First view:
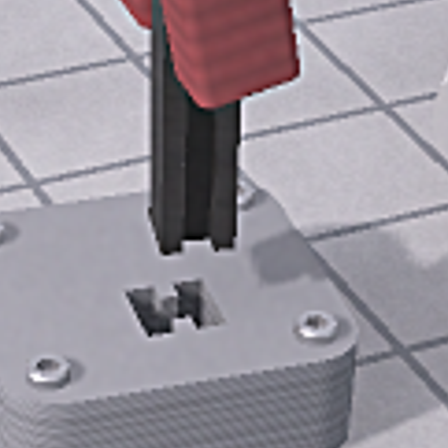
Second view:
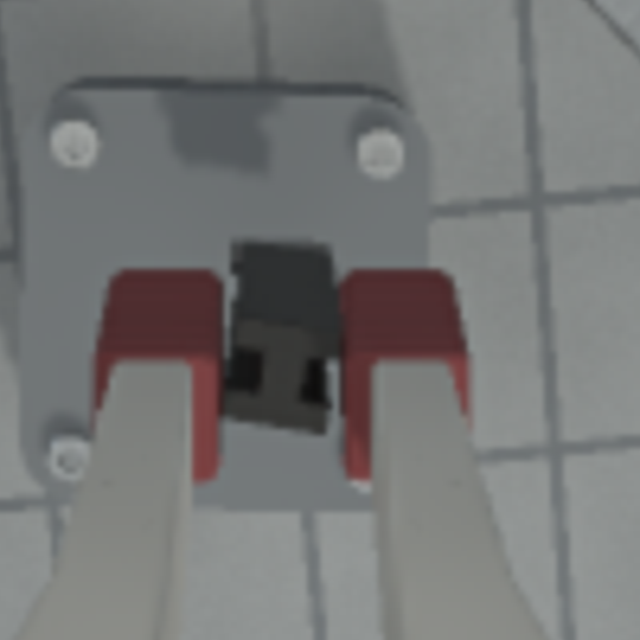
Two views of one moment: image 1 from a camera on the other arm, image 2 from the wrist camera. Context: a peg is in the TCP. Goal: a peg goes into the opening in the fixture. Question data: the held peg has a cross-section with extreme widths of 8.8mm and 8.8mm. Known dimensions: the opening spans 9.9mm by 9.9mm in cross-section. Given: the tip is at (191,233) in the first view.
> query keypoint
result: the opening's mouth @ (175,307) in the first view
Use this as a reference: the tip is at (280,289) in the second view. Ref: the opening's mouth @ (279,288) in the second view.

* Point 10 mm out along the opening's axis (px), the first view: (177,234)
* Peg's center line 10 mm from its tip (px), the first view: (193,156)
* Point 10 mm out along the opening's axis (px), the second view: (281,307)
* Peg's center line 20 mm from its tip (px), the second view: (281,333)
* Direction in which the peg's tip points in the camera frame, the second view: [0.00, -0.21, 0.98]
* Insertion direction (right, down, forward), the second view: [-0.02, -0.21, 0.98]
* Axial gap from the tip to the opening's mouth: 0.0097 m
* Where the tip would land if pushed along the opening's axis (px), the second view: (278,271)
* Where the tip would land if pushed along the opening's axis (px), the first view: (189,304)
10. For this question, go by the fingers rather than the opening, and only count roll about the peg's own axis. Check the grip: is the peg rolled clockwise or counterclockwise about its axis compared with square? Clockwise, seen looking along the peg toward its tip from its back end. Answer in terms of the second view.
Clockwise
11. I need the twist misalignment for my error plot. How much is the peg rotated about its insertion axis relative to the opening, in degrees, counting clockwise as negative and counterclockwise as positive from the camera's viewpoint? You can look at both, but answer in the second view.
-8°
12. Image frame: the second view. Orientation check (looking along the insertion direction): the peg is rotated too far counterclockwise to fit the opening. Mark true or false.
False
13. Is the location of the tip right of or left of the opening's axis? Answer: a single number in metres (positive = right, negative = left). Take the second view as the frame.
-0.0001
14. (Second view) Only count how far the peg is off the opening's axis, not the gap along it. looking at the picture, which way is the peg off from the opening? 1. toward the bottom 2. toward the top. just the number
2
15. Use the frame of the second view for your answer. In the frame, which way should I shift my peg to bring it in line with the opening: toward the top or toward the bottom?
bottom
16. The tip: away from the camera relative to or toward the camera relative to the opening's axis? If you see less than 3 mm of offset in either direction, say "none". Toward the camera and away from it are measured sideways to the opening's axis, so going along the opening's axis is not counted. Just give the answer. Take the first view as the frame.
none
